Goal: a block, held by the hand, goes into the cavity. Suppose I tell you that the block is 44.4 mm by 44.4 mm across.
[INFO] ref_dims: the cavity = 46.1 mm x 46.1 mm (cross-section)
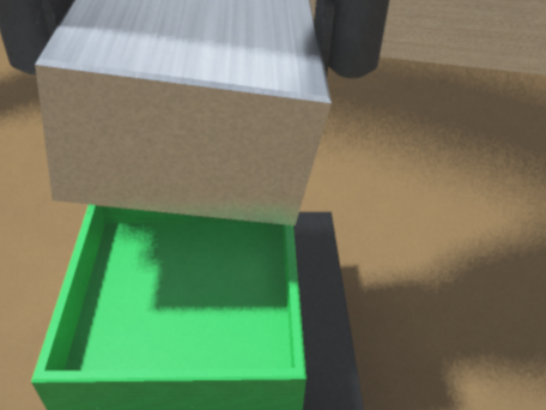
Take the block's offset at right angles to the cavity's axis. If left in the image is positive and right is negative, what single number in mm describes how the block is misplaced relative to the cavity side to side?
-4.6 mm

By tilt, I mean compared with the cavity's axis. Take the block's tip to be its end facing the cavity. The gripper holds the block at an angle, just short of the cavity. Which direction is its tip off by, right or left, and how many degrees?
Left, 9 degrees

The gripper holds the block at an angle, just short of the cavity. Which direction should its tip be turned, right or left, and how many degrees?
Right, 9 degrees

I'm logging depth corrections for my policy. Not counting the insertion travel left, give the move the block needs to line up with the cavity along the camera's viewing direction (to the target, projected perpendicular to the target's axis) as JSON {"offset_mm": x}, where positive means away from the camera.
{"offset_mm": -17.5}

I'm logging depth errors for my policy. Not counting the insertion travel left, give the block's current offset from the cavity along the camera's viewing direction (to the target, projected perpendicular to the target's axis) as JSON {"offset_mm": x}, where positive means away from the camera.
{"offset_mm": 17.5}
